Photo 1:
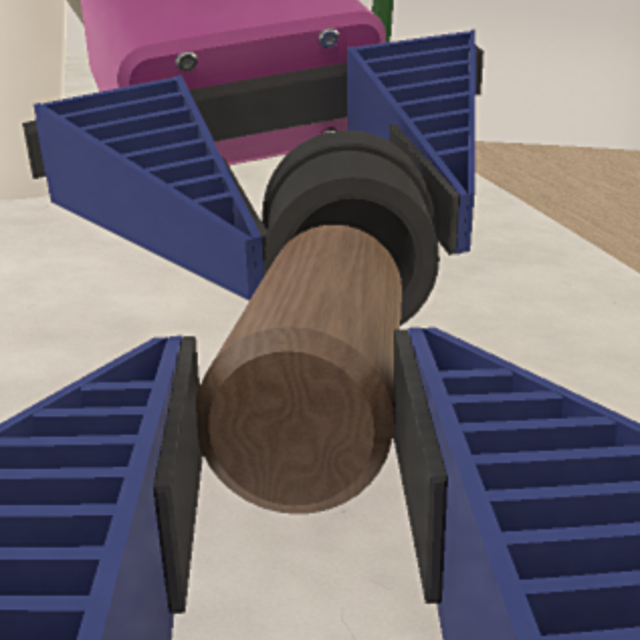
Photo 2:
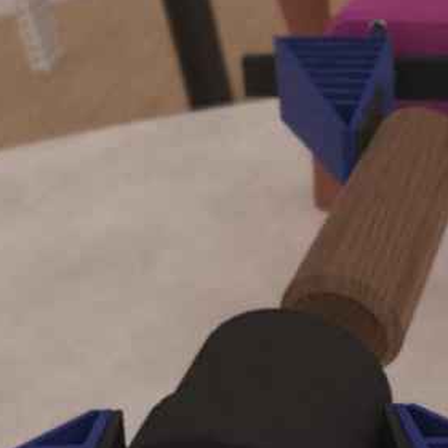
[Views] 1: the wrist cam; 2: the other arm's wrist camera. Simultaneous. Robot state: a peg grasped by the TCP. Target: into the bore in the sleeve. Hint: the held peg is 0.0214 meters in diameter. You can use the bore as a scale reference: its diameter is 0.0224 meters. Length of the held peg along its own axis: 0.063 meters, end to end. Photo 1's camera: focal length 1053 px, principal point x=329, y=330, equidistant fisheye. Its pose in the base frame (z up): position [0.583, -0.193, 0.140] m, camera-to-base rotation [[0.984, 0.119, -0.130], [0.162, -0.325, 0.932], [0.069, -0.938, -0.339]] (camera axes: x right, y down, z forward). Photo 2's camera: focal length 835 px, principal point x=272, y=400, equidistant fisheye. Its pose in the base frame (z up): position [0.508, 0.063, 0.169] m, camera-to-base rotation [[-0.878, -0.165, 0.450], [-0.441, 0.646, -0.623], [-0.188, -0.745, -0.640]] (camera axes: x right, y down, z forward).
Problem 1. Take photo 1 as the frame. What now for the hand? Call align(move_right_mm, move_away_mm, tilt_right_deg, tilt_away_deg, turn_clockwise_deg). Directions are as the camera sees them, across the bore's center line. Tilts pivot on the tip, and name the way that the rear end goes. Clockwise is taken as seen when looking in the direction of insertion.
align(3.3, 1.5, 5, 9, 0)
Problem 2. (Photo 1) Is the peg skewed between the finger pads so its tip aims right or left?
Right
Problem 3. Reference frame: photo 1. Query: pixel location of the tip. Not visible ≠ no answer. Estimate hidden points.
x=335, y=287
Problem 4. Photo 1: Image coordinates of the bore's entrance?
x=352, y=261
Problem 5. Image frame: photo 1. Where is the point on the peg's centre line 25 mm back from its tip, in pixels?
x=322, y=330
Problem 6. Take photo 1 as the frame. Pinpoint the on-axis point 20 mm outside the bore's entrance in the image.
x=358, y=305
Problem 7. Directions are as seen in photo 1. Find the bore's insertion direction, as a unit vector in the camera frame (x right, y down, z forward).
[-0.02, -0.41, 0.91]
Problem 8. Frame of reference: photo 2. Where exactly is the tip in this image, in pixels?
x=336, y=333
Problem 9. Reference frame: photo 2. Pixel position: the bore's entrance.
x=292, y=394
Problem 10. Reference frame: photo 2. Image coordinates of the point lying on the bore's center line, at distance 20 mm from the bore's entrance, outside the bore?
x=322, y=322
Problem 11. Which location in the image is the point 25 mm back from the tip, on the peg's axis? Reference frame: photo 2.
x=378, y=245
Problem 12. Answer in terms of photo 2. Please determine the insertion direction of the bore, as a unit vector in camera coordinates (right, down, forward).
[-0.28, 0.61, -0.74]
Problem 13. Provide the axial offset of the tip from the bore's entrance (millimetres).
15.4 mm
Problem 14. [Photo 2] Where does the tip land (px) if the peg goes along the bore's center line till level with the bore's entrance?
x=314, y=390
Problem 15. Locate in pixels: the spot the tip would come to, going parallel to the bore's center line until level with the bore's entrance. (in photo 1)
x=332, y=255
